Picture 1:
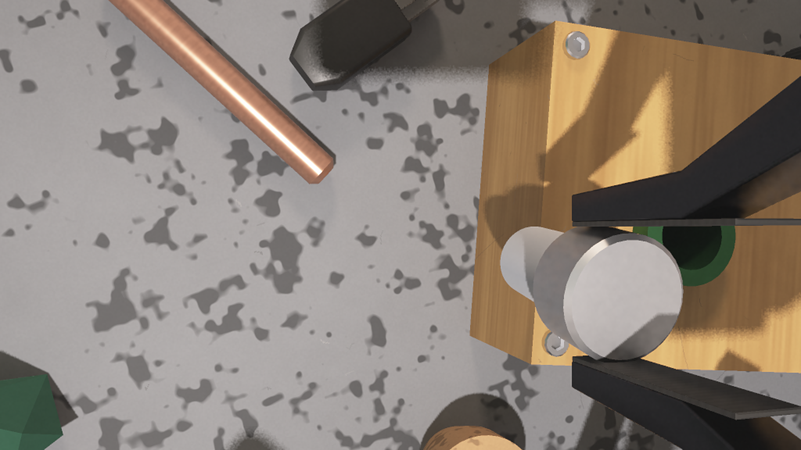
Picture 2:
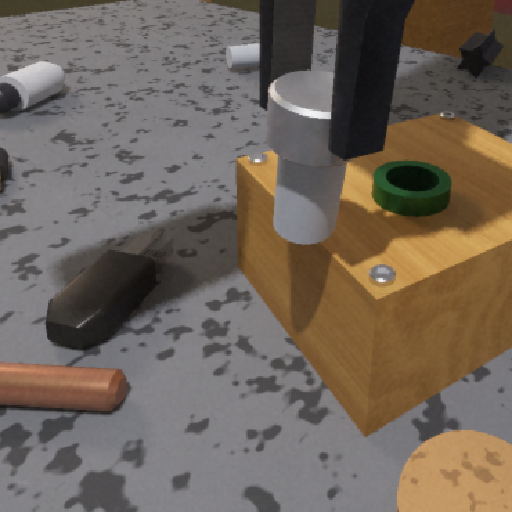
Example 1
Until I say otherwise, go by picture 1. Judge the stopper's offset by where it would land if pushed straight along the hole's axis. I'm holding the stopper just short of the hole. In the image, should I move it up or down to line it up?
up
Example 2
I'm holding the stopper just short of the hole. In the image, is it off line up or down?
down
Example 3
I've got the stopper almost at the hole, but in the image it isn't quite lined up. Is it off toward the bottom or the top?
bottom
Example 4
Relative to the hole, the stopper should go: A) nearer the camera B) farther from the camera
B
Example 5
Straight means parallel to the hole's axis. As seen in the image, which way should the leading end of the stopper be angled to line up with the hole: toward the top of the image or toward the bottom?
bottom
